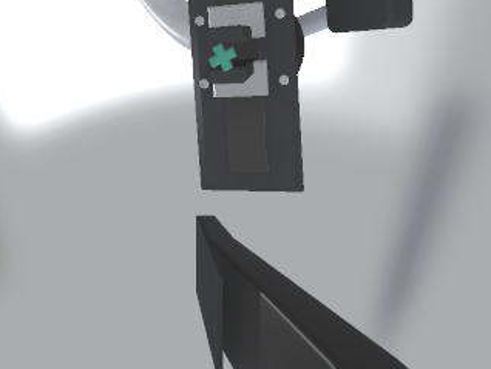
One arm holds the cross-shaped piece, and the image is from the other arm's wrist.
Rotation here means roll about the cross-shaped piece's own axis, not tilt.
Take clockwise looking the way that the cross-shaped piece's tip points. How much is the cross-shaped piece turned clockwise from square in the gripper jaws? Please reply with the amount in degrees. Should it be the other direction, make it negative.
23
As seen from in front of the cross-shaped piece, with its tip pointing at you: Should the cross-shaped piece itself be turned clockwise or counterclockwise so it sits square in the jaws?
Clockwise
